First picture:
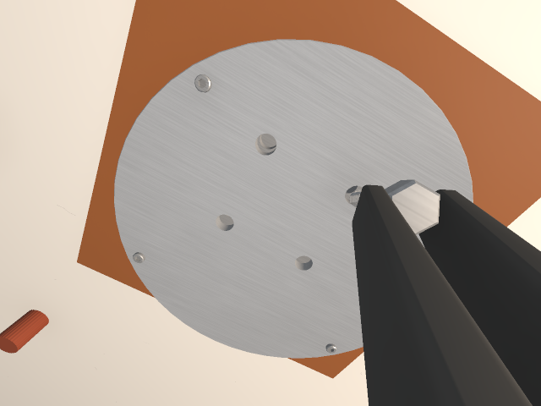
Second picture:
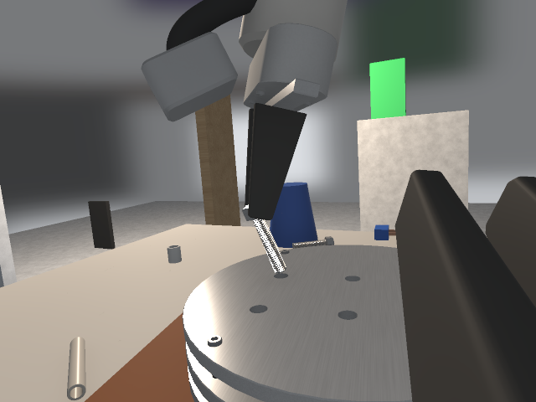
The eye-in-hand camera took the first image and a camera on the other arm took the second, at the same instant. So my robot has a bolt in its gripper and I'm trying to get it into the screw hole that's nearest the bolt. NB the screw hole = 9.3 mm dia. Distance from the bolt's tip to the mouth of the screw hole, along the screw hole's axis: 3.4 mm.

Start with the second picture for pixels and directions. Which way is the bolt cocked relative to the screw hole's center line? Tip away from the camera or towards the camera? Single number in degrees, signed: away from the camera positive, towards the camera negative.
4
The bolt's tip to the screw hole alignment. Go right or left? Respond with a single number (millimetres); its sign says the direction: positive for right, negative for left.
-0.1
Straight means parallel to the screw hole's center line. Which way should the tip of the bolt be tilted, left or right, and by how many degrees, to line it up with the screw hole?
Left, 19 degrees
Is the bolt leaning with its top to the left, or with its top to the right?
Top to the left
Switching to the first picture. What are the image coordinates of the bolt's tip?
(358, 198)
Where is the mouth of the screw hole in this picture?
(355, 195)
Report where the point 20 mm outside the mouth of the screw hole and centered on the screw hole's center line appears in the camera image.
(368, 214)
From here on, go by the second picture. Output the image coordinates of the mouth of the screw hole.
(281, 275)
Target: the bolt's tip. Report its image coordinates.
(280, 270)
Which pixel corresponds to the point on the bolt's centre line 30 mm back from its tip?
(262, 228)
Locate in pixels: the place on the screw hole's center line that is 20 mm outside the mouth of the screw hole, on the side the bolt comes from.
(279, 245)
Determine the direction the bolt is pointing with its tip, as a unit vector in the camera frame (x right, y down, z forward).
[0.38, 0.91, 0.18]
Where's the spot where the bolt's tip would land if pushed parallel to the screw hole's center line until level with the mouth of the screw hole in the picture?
(281, 275)
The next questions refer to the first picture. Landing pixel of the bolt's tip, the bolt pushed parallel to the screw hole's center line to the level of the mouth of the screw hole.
(356, 195)
